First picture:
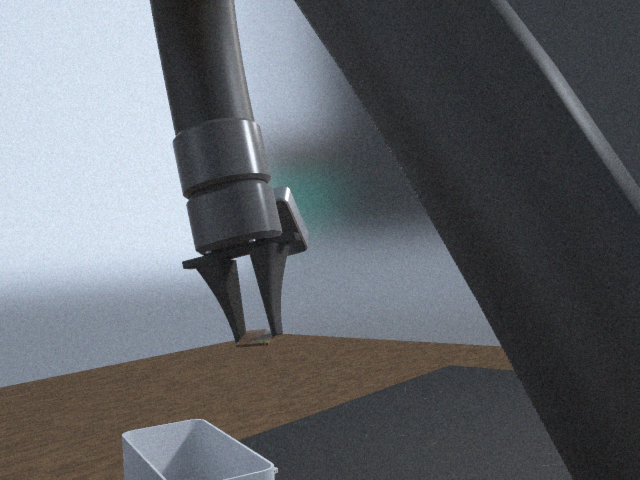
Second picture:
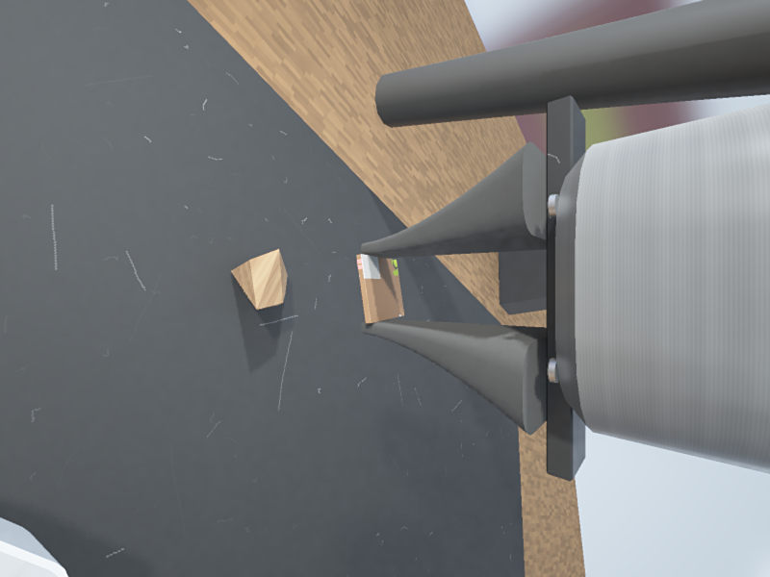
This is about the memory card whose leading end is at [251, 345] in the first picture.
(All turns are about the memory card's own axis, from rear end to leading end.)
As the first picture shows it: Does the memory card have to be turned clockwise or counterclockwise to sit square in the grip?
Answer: Counterclockwise

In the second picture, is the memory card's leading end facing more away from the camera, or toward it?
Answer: Away

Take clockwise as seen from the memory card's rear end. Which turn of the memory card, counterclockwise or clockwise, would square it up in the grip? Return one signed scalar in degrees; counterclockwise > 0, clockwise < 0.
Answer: -8

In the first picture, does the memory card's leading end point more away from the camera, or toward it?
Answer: Toward
